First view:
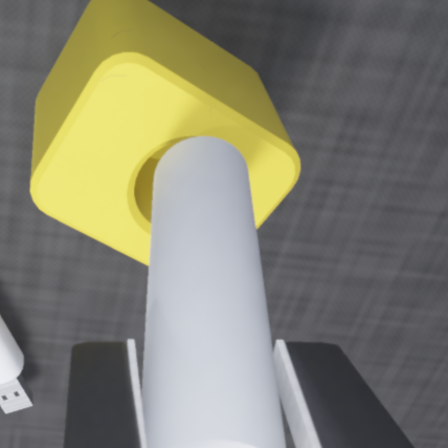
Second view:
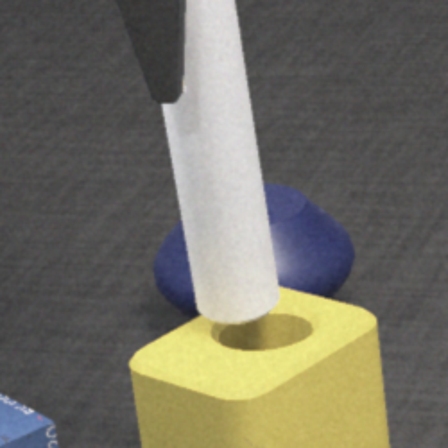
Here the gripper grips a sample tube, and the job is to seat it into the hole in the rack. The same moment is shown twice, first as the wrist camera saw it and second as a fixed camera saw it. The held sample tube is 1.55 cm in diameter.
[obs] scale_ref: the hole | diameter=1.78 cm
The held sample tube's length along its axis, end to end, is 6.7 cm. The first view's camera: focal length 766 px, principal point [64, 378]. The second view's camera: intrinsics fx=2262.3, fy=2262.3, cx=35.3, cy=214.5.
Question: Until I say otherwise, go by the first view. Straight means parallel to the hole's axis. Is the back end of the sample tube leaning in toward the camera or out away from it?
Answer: toward
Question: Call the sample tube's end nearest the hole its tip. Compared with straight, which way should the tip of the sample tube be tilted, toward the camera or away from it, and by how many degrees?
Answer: Toward the camera, 2°
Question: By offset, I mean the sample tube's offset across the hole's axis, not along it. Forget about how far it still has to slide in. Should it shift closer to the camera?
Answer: No
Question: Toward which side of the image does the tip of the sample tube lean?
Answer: Right
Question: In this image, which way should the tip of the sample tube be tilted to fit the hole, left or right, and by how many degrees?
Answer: Left, 6 degrees
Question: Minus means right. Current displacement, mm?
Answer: -3 mm
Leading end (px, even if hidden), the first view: [200, 178]
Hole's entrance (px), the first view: [185, 192]
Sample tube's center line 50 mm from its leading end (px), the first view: [208, 379]
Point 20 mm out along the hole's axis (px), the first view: [201, 256]
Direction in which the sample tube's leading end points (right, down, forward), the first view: [0.11, -0.67, 0.73]
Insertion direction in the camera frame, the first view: [0.00, -0.67, 0.74]
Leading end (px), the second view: [239, 304]
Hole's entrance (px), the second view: [264, 327]
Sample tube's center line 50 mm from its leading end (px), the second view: [199, 64]
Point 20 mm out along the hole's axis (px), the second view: [252, 228]
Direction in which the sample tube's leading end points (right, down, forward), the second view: [0.18, 0.87, 0.46]
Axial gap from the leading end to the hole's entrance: 4 mm
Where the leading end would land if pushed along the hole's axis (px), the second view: [241, 323]
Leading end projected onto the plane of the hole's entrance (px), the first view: [197, 166]
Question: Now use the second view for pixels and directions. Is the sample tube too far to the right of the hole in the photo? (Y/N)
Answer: N
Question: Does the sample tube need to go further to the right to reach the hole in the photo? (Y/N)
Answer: Y
